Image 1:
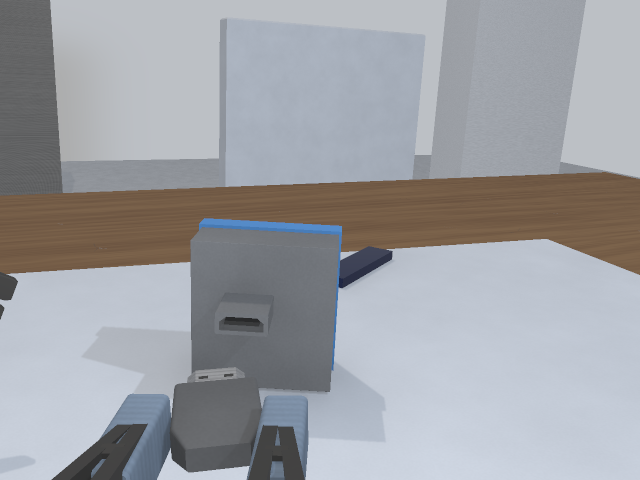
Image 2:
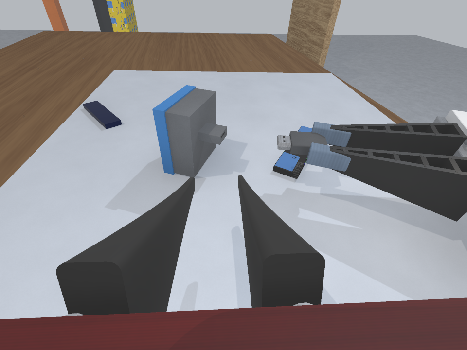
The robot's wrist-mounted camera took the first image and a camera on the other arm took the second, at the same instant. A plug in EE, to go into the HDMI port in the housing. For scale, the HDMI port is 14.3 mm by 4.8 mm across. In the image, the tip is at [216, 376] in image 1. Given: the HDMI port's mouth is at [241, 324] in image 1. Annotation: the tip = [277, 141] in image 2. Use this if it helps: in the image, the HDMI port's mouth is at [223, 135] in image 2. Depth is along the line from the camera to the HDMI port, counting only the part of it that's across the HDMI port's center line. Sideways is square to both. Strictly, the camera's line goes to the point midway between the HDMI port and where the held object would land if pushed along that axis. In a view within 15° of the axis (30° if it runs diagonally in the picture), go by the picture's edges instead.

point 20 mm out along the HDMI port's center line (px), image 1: [230, 352]
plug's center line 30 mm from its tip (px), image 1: [218, 445]
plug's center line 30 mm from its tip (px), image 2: [319, 144]
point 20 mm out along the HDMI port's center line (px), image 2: [248, 140]
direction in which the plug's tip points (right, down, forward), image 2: [-0.99, -0.08, 0.07]
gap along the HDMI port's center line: 41.6 mm
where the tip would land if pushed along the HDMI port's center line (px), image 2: [223, 130]
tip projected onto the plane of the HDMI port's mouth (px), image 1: [241, 312]

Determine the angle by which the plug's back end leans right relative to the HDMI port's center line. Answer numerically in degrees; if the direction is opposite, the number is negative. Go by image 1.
11

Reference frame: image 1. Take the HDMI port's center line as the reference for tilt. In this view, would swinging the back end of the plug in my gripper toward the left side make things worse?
No

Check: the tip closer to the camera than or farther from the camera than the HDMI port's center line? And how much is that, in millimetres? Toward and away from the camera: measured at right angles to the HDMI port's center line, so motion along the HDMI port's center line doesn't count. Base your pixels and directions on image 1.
closer, 3.9 mm

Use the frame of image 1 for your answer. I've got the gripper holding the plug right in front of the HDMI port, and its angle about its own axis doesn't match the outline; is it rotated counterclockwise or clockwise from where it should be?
It's rotated 3° counterclockwise from where it should be.

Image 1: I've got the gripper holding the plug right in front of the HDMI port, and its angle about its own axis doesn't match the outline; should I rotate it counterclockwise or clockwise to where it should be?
Rotate it 3° clockwise.

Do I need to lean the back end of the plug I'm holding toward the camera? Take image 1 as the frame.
No.

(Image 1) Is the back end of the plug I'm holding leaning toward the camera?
Yes.
